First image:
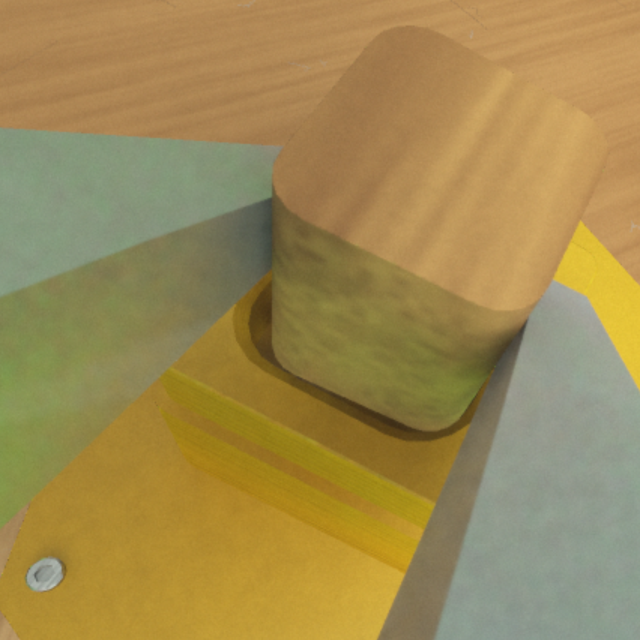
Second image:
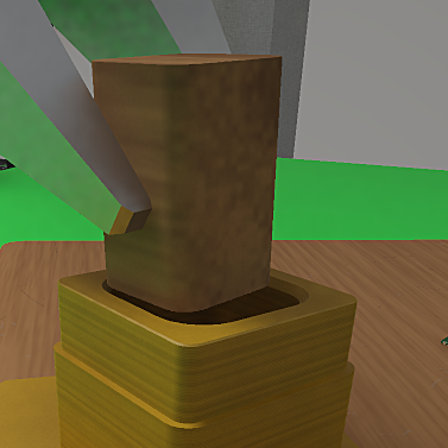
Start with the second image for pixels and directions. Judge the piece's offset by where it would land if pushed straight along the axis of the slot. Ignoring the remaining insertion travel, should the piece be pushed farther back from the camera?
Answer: No.
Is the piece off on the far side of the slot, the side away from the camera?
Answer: Yes
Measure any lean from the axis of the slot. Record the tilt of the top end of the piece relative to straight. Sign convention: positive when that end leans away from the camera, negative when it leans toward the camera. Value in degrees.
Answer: -2°
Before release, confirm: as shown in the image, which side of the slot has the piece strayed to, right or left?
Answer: Left
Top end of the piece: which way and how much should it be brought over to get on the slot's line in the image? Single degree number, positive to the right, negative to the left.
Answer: 2°
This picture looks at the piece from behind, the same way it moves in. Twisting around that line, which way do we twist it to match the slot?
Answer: Clockwise.
